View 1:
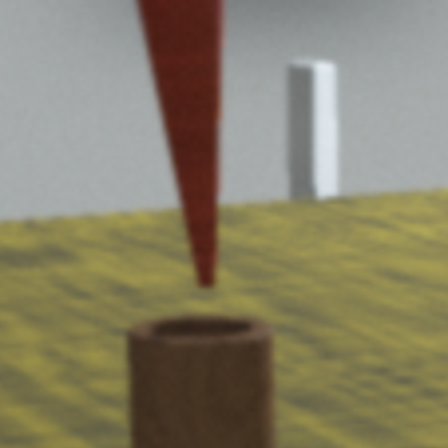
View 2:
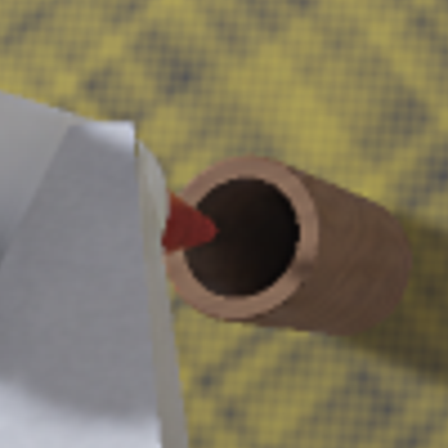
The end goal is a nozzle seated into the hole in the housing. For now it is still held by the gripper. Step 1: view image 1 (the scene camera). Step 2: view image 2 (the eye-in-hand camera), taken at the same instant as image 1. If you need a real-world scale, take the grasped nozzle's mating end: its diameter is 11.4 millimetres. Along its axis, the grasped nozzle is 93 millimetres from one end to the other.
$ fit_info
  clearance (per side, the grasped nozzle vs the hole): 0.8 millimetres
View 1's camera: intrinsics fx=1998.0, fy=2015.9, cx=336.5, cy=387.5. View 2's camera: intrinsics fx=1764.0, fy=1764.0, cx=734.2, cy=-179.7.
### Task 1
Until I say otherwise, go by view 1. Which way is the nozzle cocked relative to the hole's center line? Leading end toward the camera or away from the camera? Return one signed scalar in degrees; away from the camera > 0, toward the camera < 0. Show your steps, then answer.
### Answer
If it were straight, the nozzle would be seen about 80° from end-on
It's seen about 77° from end-on
Its back end leans 80 - 77 = 3° toward the camera, so its leading end points away from the camera
Answer: 3
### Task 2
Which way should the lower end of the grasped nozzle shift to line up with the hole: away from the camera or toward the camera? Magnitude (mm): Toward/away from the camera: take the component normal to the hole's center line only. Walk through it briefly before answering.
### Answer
View 1: leading end at (207, 286), hole at (200, 327)
View 2: leading end at (205, 231), hole at (241, 237)
Let g be the gap along the axis, d the offset away from view 1's camera, and s the offset to the right in view 1
s ≈ 1.0 mm
In view 1 it looks 5.0 mm out along the axis: 0.98 g + 0.19 d = 5.0
In view 2 it looks 3.7 mm out along the axis: 0.34 g + 0.79 d + 0.52 s = 3.7
Solving: g = 4.7 mm, d = 2.0 mm
Answer: Toward, 2.0 mm
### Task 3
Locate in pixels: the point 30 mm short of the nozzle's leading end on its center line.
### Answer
(183, 38)
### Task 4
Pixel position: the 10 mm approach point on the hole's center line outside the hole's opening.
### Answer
(198, 246)
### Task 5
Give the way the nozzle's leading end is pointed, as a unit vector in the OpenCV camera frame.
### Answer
[0.07, 0.96, 0.28]
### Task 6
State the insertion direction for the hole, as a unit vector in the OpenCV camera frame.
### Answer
[0.01, 0.97, 0.22]
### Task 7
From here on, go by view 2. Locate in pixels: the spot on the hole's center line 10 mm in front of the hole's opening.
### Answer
(209, 228)
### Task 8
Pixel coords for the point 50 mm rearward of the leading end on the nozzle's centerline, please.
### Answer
(33, 203)
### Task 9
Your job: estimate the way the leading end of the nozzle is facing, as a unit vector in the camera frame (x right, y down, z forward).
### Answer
[-0.01, 0.27, 0.96]
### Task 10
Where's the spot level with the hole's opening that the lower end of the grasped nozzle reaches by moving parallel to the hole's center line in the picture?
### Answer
(221, 235)
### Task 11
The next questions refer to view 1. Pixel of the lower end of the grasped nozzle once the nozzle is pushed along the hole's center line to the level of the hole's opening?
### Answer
(208, 324)
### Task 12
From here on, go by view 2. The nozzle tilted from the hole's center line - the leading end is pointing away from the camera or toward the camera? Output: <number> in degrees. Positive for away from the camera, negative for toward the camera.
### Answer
5
